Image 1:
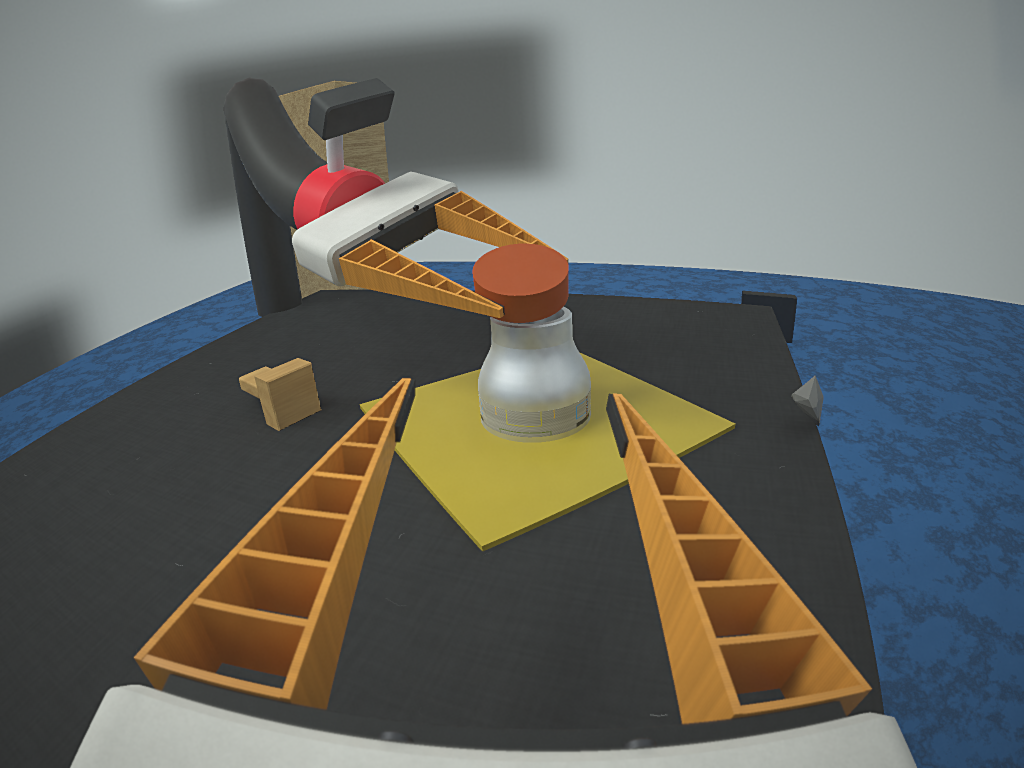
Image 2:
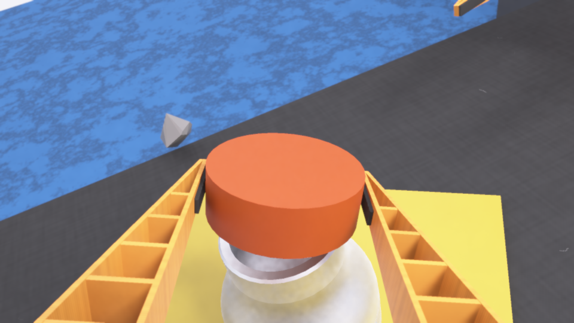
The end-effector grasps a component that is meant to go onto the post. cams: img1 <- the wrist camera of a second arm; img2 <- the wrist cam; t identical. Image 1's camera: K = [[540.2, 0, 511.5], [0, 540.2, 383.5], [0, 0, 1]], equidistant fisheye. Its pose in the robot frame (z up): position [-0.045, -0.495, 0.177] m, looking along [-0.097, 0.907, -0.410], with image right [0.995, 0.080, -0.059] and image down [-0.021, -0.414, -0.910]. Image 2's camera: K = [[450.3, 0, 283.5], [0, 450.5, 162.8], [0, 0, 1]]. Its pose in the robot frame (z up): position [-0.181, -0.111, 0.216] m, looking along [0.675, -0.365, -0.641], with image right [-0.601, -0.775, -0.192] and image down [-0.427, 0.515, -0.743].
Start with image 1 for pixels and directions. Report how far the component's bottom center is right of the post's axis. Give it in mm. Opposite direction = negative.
-5.0
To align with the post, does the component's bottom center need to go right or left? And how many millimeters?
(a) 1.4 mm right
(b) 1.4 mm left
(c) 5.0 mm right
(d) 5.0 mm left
c
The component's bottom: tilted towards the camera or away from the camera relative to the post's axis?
away
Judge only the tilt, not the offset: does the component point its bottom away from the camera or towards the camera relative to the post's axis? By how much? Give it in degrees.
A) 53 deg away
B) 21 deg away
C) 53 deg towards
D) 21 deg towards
B
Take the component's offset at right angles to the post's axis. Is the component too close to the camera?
Yes.
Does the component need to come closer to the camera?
No.
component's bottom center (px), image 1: (522, 294)
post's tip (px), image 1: (531, 313)
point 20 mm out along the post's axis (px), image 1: (529, 283)
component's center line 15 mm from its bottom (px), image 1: (520, 274)
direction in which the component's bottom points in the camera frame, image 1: [0.06, 0.70, 0.71]
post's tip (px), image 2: (278, 227)
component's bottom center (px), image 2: (281, 210)
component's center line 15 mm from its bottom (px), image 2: (284, 177)
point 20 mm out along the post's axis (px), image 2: (268, 194)
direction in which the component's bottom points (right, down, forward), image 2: [-0.08, 0.89, 0.45]
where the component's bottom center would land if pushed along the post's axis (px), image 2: (288, 232)
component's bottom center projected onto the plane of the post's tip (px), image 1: (523, 314)
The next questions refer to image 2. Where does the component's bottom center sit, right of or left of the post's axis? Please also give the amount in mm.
right, 3.1 mm
